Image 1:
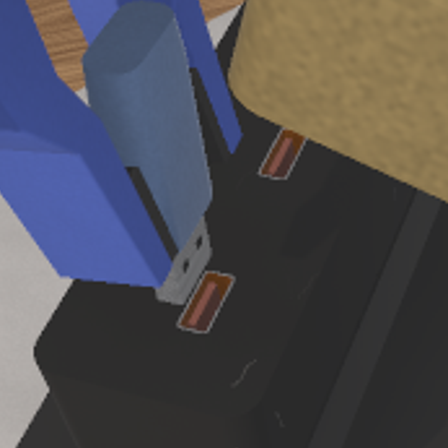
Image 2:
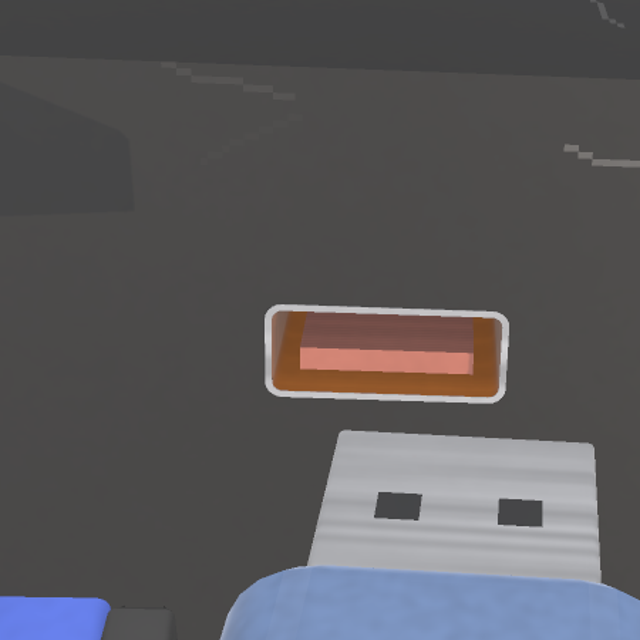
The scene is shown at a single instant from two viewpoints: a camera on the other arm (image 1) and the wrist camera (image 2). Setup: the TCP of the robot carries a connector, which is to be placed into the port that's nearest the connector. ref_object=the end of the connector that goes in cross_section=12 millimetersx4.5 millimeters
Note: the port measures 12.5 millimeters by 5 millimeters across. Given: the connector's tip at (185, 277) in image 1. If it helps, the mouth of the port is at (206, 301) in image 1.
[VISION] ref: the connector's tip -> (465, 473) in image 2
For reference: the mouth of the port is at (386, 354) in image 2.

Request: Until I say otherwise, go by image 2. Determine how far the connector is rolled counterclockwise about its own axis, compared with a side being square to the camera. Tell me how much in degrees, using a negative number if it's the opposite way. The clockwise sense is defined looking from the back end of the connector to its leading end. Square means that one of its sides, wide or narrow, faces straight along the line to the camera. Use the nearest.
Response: 3

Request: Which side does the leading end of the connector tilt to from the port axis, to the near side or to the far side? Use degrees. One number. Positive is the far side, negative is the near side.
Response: -1

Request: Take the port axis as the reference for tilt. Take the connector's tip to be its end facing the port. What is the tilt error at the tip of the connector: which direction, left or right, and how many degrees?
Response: Right, 4°

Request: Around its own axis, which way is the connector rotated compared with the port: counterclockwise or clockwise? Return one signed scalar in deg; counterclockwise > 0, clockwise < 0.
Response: 1
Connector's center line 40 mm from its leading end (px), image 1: (134, 61)
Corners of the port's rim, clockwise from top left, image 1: (207, 271), (233, 277), (205, 332), (178, 326)
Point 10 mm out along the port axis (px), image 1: (196, 261)
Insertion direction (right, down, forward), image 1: [0.02, 0.54, 0.84]
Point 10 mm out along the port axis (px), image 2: (377, 461)
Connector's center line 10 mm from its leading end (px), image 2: (451, 620)
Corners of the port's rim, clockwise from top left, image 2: (271, 309), (502, 317), (498, 397), (272, 390)
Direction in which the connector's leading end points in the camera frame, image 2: [0.05, -0.35, 0.94]
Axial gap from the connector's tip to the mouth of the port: 11.0 mm
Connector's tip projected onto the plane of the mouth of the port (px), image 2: (463, 354)
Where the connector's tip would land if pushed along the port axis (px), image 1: (197, 320)
